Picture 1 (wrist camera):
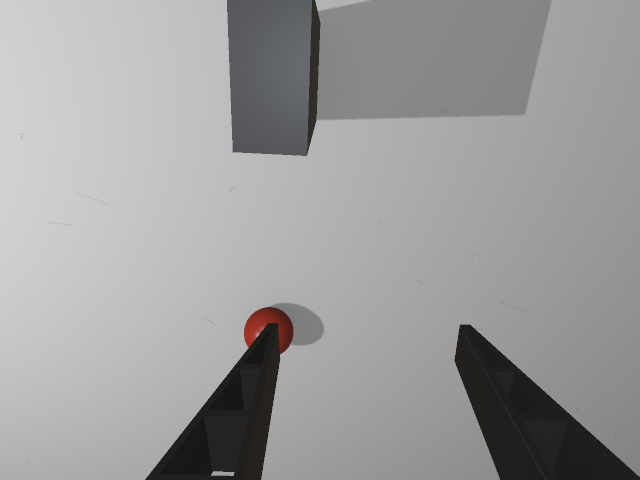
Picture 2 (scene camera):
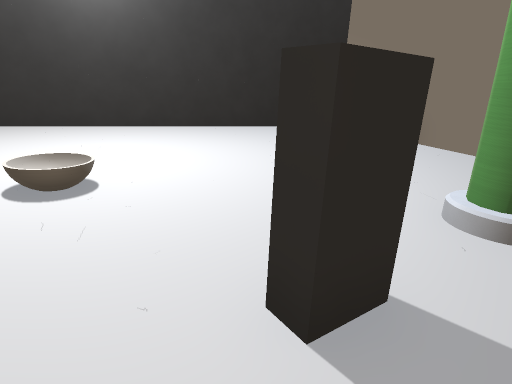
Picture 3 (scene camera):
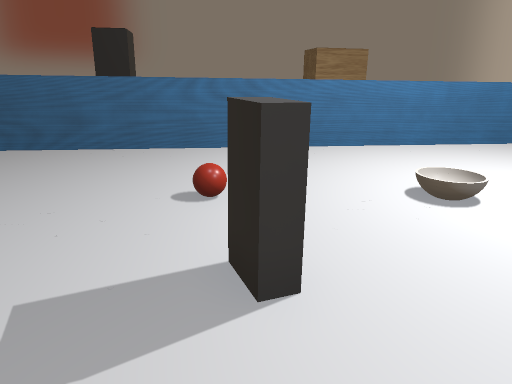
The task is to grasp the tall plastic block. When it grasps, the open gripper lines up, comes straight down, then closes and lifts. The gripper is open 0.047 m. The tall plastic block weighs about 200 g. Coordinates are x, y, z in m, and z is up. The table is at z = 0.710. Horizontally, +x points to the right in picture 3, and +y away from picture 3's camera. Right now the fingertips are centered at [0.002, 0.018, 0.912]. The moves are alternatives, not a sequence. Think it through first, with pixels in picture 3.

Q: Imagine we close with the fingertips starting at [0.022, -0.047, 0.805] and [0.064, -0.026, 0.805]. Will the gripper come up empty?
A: Open fingertips: [202, 149] and [271, 144]
Their height above the table: 0.095 m
Way in: a finger hits the tall plastic block at [277, 101].
Answer: Yes

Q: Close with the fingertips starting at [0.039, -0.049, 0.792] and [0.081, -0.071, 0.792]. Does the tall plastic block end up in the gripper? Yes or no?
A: Open fingertips: [231, 171] and [305, 182]
Their height above the table: 0.082 m
Way in: clear.
The fingers overlap it by 0.041 m from their tips.
They meet a corner or a slope.
That's too steep for friction to hold.
Answer: No

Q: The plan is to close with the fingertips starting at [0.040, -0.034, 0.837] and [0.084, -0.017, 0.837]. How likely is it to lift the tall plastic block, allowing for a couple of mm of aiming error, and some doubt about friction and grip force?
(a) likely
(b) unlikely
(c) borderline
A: Open fingertips: [233, 92] and [303, 92]
Their height above the table: 0.127 m
Way in: clear.
Between the pads: nothing. They close 0.004 m short of it.
Answer: b

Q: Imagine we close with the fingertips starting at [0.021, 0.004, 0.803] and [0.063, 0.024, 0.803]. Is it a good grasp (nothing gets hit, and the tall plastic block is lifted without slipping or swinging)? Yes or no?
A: Open fingertips: [210, 139] and [268, 136]
Their height above the table: 0.093 m
Way in: clear.
Between the pads: nothing. They close 0.007 m to the side of it.
Answer: No

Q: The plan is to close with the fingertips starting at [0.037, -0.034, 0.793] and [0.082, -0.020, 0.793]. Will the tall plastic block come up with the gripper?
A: Open fingertips: [229, 163] and [297, 160]
Their height above the table: 0.083 m
Way in: clear.
The fingers overlap it by 0.040 m from their tips.
Width at the pads: 0.031 m
Once gripped, the pads press on it head-on.
Weight: about 200 g
Center of mass: [263, 193], 0.001 m horizontally from the middle of where it's gripped
The pads can hold that.
Answer: Yes

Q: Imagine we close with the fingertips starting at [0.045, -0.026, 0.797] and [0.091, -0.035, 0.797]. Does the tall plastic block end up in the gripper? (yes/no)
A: Open fingertips: [242, 156] and [315, 160]
Their height above the table: 0.087 m
Way in: a finger hits the tall plastic block at [244, 99].
Answer: no
